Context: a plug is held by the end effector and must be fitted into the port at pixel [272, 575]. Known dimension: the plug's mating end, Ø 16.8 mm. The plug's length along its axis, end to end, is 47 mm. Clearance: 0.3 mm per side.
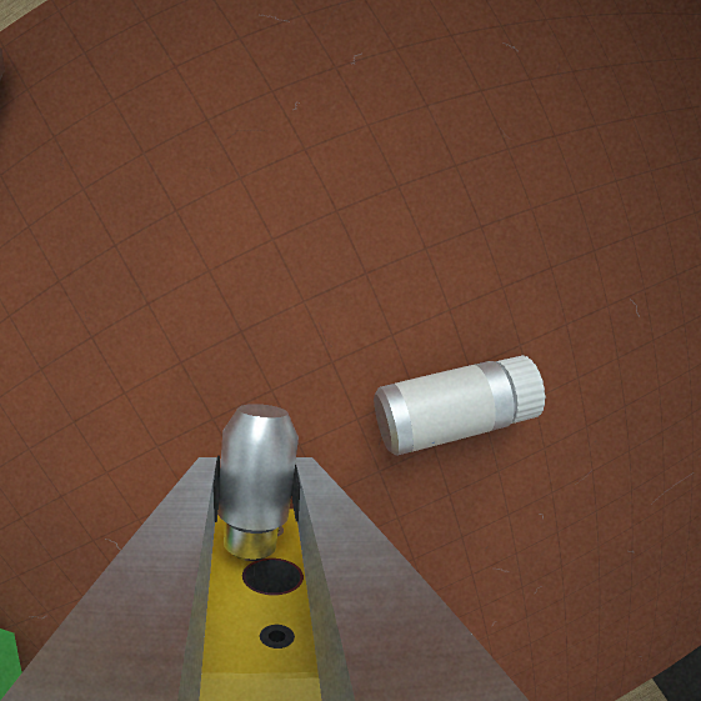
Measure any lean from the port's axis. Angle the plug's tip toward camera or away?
away
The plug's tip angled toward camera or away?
toward
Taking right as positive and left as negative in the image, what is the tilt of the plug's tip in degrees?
-5°
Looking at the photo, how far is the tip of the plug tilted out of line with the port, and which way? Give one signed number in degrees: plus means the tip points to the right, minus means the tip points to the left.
-5°
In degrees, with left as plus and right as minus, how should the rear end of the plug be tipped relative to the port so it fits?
+5°
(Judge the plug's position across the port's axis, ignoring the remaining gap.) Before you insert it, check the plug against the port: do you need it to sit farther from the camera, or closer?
Closer
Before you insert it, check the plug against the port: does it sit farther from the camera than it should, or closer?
Farther
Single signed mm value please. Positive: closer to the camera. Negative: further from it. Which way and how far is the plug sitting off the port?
-6.4
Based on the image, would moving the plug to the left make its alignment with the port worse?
Yes
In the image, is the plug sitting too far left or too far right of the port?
Left
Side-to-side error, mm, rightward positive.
-7.7 mm
